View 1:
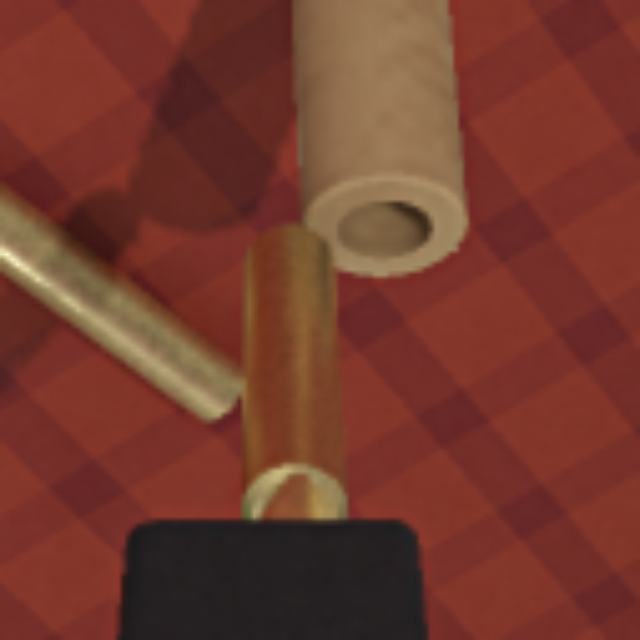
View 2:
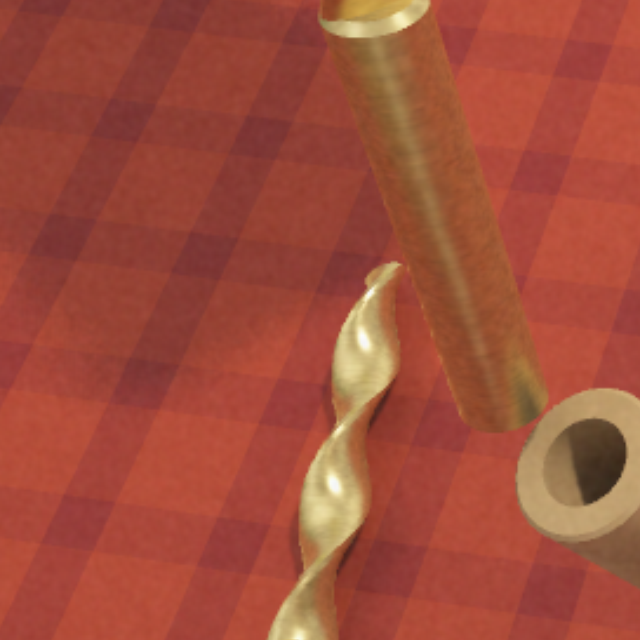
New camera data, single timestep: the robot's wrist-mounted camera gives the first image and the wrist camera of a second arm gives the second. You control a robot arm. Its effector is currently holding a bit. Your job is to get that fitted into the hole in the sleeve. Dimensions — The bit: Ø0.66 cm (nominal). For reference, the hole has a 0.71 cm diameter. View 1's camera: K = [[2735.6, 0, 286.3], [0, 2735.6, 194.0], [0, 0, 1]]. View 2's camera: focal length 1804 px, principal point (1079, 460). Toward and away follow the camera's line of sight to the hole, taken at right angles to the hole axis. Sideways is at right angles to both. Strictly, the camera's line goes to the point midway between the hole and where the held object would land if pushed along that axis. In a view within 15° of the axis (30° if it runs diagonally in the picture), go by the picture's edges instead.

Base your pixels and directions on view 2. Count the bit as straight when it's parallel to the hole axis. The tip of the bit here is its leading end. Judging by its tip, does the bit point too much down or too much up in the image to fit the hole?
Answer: down
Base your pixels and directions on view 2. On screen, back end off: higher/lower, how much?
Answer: Higher, 27°
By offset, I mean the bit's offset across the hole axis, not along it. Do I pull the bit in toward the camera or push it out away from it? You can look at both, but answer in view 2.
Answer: Pull it in toward the camera, 7.1 mm.
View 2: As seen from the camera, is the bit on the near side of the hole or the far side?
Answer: far
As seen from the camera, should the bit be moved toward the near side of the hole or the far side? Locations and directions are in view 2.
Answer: near
